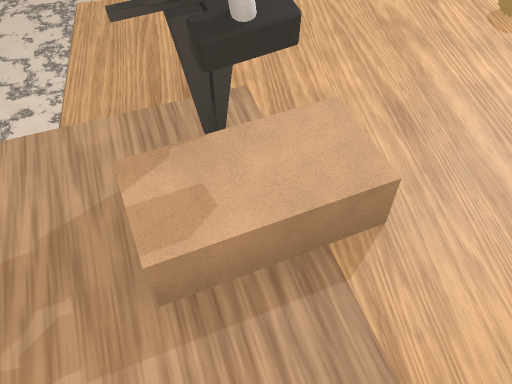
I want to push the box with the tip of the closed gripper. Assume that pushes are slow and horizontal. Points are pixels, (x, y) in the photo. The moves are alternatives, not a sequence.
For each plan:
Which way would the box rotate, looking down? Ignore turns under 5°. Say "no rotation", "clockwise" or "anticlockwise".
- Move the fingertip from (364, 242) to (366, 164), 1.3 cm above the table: anticlockwise
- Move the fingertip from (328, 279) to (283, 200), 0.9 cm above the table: anticlockwise
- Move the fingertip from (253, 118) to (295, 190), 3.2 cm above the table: clockwise
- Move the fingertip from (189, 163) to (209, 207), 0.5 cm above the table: anticlockwise
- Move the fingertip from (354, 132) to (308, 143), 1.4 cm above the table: anticlockwise
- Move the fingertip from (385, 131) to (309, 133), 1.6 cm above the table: anticlockwise
